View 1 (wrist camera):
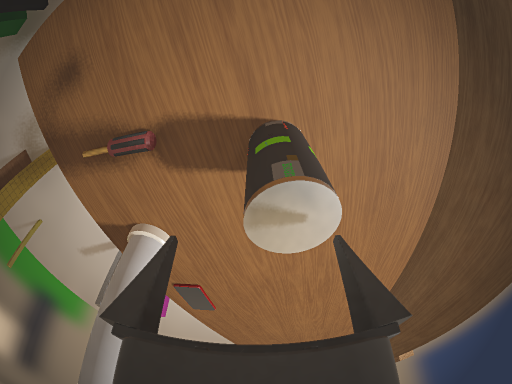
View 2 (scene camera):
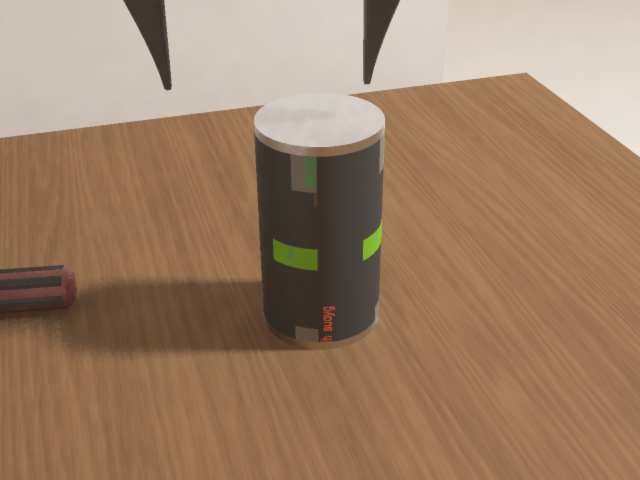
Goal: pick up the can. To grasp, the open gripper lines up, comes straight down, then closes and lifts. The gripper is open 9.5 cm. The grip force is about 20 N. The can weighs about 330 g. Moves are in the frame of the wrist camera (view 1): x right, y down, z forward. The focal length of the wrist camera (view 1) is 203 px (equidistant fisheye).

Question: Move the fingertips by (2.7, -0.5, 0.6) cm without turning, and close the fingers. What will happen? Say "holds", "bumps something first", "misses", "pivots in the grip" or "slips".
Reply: misses

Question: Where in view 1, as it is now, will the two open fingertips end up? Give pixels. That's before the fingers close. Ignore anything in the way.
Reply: (221, 230) and (366, 226)

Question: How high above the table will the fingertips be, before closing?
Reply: 13.1 cm

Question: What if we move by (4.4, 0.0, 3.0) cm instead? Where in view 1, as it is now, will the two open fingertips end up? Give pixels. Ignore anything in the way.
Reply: (250, 231) and (369, 226)

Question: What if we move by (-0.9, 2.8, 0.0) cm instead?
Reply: (167, 279) and (317, 281)
